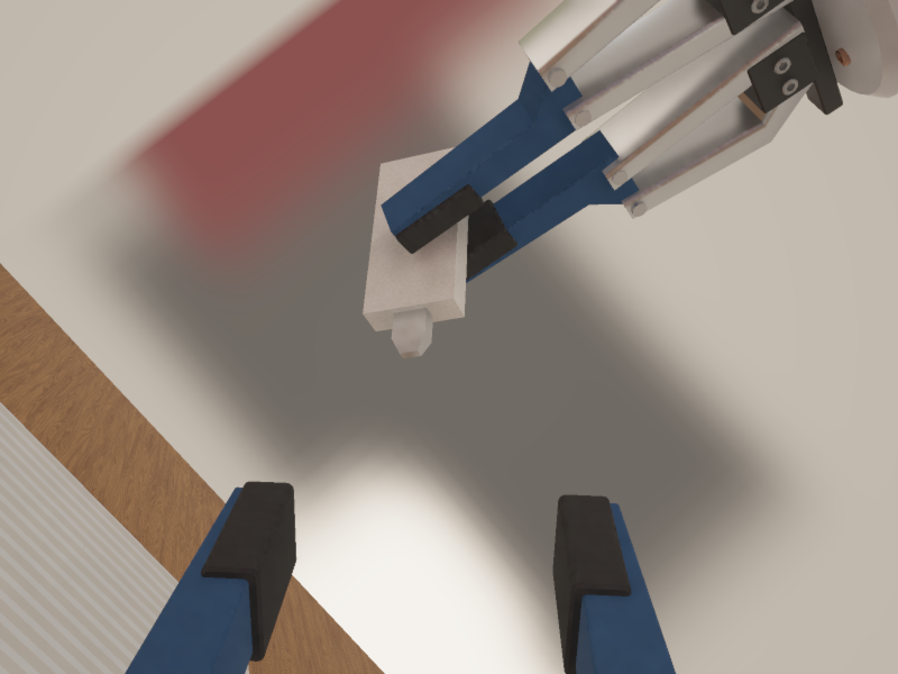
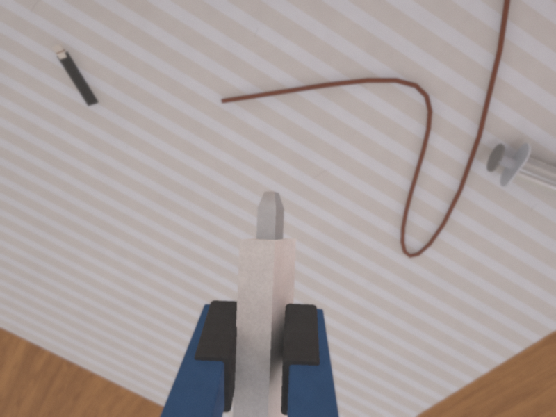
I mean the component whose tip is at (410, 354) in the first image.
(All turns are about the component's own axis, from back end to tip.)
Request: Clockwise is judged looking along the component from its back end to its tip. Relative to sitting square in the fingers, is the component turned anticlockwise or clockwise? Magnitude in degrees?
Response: anticlockwise, 11.8°
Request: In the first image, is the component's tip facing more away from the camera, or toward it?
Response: toward
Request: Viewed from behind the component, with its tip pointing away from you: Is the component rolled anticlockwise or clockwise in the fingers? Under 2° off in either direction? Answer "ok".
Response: anticlockwise
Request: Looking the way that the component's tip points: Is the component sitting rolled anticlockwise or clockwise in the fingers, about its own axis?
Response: anticlockwise
